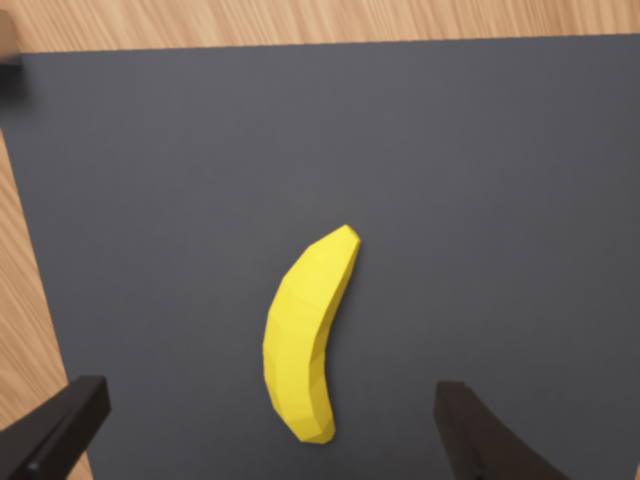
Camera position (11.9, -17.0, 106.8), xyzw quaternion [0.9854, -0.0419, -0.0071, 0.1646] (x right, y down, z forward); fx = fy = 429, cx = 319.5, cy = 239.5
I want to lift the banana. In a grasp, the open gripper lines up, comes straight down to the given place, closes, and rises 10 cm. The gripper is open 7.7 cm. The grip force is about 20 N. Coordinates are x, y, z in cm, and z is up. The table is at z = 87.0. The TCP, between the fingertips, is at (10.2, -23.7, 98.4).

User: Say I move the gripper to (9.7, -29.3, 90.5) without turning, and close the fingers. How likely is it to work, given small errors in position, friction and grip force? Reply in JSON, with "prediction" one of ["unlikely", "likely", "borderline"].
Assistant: {"prediction": "unlikely"}

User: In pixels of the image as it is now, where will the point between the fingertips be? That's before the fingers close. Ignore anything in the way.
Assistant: (295, 381)

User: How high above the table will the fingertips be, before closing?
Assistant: 3.5 cm

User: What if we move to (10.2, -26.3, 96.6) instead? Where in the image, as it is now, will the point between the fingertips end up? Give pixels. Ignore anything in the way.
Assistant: (289, 428)

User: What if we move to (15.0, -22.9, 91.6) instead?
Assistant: (415, 247)
